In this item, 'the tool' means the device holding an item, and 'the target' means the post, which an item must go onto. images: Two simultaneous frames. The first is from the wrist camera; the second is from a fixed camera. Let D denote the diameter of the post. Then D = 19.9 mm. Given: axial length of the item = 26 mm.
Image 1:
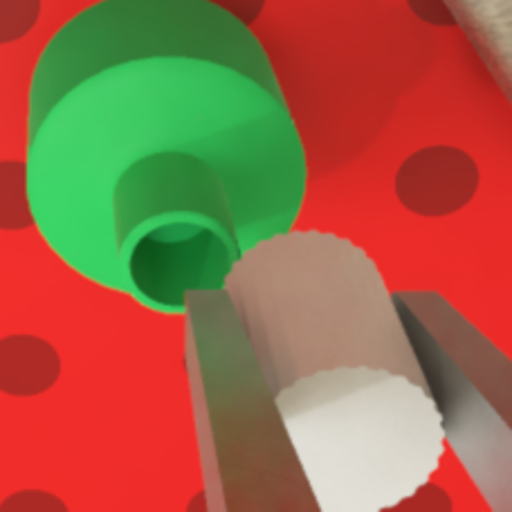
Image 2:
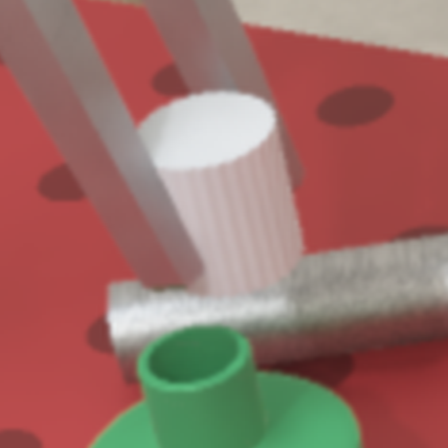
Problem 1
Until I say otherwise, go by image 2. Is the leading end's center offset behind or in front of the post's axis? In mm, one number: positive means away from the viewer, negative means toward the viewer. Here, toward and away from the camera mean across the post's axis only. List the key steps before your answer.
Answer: Image 2: leading end at (234, 258), post at (193, 355)
Image 1: leading end at (301, 298), post at (179, 265)
Let g be the gap along the axis, d the offset away from image 2's camera, and s the offset to the right in image 2
s ≈ 11.0 mm
In image 2 it looks 14.9 mm out along the axis: 0.83 g + 0.55 d - 0.01 s = 14.9
In image 1 it looks 7.0 mm out along the axis: 0.64 g - 0.43 d + 0.64 s = 7.0
Solving: g = 9.1 mm, d = 13.6 mm
Answer: 13.6
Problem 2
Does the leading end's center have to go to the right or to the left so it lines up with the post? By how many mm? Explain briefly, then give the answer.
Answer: Leading end at (234, 258), post at (193, 355)
Gap along the axis ≈ 9.0 mm
Pushed straight on, it lands at (244, 300)
Its miss has a component of 63.1 px to the right
Scale that way ≈ 5.72 px/mm
Offset = 63.1 / 5.72 = 11.0 mm
Answer: left, 11.0 mm
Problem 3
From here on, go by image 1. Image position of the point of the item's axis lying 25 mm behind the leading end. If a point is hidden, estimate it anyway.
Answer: (345, 435)
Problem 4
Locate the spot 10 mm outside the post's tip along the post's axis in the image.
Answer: (187, 309)
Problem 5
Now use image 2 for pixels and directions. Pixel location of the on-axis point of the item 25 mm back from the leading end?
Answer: (204, 135)
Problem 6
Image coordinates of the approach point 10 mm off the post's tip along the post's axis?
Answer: (181, 308)
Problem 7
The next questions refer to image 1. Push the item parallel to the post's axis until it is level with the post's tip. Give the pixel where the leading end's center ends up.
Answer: (289, 258)
